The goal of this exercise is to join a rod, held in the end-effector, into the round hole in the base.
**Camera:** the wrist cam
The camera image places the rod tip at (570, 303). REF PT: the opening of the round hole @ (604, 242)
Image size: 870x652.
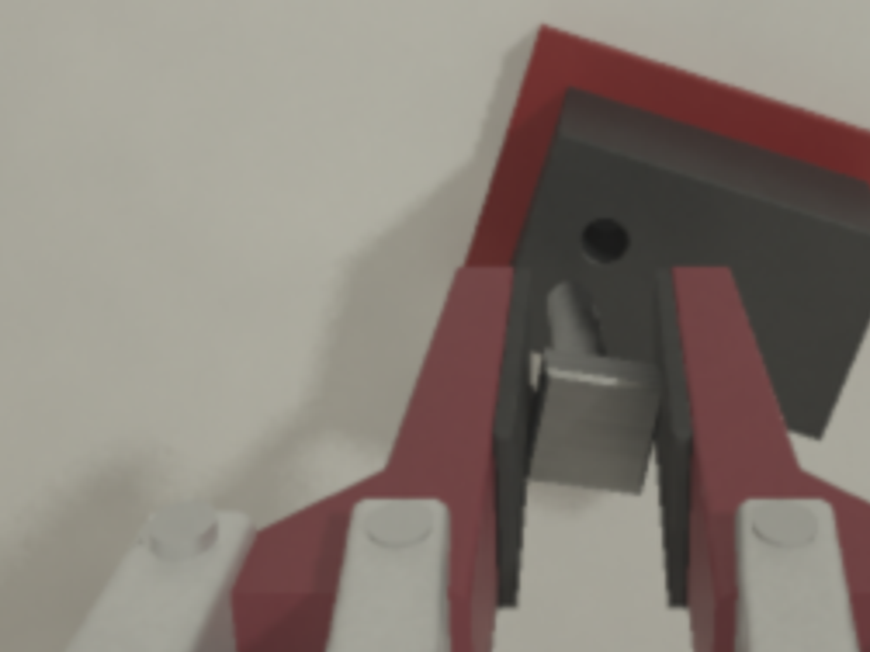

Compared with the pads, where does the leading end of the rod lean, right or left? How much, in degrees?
5° left
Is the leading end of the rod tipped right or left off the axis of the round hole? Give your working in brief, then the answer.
Leading end at (570, 303)
30 mm back along its center line: (593, 428)
If it were straight, that would be at (557, 432)
The difference has a component of 35.9 px right
At about 10.37 px/mm, that's 35.9 / 10.37 = 3.5 mm
Its rear end leans asin(3.5 / 30) = 7° that way, so its leading end points left
So: Left
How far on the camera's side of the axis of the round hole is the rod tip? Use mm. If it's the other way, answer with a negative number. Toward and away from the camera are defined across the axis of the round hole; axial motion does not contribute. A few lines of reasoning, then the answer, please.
Leading end at (570, 303), round hole at (604, 242)
Gap along the axis ≈ 7.7 mm
Pushed straight in, it lands at (573, 278)
Its miss has a component of 38.6 px away from the camera
Scale that way ≈ 7.41 px/mm
Offset = 38.6 / 7.41 = 5.2 mm
So: -5.2
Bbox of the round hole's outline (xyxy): [581, 219, 628, 264]
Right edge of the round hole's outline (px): (628, 243)
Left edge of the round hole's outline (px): (581, 240)
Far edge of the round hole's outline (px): (603, 263)
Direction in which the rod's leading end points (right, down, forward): [-0.09, -0.24, 0.97]
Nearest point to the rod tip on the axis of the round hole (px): (603, 265)
